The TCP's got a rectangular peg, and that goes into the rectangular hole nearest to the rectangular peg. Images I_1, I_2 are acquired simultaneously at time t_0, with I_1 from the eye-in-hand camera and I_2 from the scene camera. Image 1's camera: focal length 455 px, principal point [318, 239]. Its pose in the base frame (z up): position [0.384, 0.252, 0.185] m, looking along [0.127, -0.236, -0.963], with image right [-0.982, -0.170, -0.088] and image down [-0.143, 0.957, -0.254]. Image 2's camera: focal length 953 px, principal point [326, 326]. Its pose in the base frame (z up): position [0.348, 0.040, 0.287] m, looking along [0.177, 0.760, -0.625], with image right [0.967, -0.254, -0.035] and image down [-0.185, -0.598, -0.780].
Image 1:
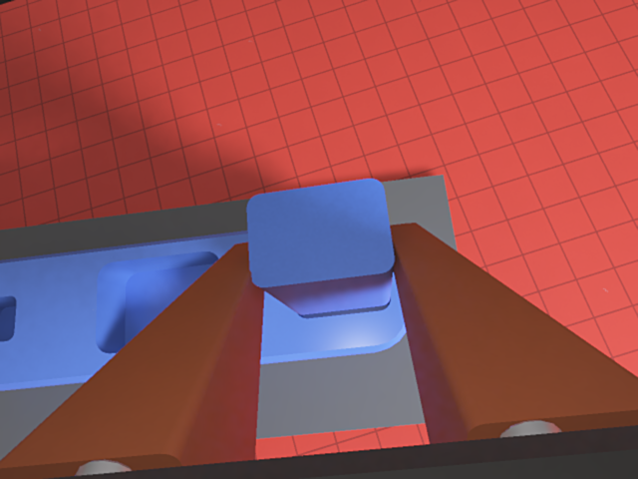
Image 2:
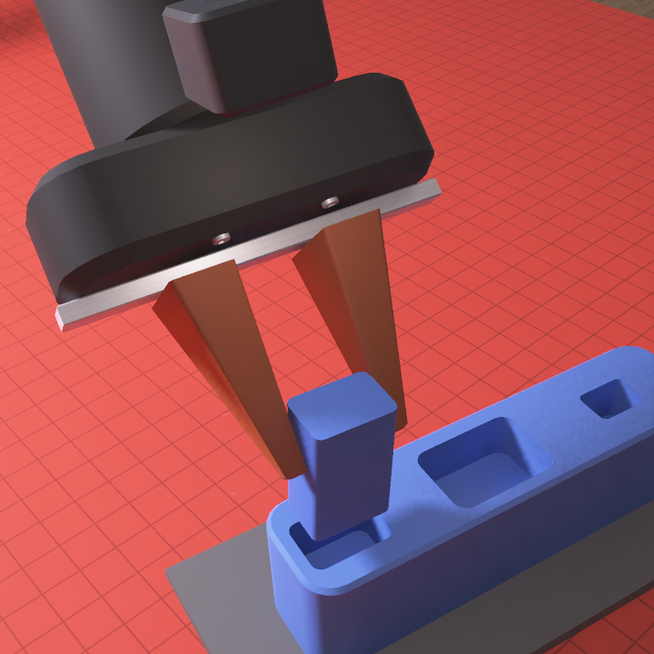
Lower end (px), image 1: [338, 276]
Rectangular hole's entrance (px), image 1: [340, 280]
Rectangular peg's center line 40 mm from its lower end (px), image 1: [319, 236]
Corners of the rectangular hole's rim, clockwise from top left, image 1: [290, 253], [382, 243], [392, 309], [296, 319]
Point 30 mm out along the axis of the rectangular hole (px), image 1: [334, 260]
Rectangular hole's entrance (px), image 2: [340, 530]
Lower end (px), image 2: [338, 505]
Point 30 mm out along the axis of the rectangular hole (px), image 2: [337, 465]
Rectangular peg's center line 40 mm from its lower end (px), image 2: [341, 412]
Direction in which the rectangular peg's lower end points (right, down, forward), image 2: [-0.02, 0.78, 0.63]
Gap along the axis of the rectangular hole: 11.5 mm
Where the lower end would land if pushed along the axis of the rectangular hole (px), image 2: [339, 529]
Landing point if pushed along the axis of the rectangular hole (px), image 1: [340, 283]
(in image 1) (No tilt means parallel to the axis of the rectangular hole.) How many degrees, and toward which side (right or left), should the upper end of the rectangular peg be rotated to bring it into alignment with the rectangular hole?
2.6° to the right
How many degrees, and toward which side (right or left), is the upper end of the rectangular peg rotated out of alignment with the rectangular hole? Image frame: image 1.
2.6° to the left
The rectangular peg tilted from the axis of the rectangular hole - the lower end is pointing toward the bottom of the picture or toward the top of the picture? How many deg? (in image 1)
Down, 1.4 deg
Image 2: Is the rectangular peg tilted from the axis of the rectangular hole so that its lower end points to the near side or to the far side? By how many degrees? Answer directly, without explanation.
Far side, 0.3 deg
